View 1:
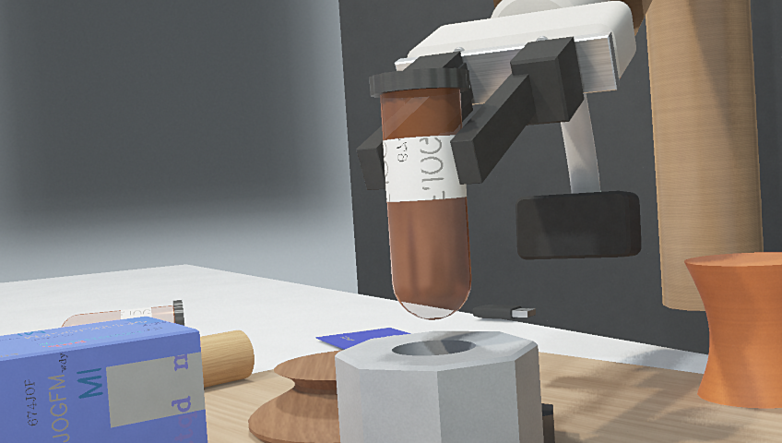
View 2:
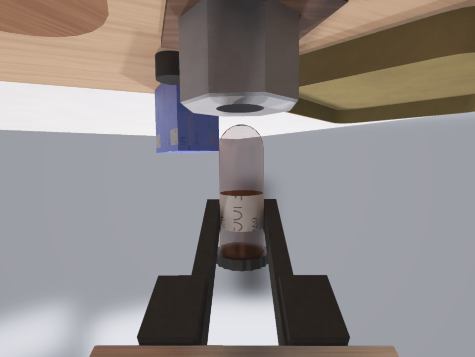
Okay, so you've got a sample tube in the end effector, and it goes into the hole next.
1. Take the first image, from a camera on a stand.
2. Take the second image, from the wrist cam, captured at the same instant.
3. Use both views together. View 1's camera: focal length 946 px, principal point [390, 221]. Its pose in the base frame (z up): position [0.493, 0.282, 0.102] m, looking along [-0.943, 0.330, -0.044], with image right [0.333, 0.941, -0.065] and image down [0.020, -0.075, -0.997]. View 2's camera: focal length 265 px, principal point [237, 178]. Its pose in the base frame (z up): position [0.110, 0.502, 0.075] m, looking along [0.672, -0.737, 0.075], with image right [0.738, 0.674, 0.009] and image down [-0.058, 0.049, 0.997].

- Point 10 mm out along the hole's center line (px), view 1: [431, 316]
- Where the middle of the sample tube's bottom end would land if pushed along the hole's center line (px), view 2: [240, 108]
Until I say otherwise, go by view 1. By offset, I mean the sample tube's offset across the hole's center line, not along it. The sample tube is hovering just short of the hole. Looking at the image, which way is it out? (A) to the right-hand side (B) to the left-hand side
A
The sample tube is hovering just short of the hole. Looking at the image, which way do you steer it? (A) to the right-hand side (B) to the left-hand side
B
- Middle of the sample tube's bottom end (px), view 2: [241, 124]
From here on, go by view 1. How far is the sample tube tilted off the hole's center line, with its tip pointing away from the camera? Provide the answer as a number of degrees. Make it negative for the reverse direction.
0
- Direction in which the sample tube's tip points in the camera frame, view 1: [0.06, 1.00, 0.04]
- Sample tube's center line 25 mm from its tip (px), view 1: [429, 240]
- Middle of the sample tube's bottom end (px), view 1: [434, 318]
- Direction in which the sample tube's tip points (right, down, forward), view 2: [-0.01, -1.00, -0.08]
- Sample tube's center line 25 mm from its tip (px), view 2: [241, 169]
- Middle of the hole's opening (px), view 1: [433, 347]
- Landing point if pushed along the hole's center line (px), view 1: [436, 347]
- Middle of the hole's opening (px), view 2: [240, 108]
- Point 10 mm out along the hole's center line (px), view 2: [240, 126]
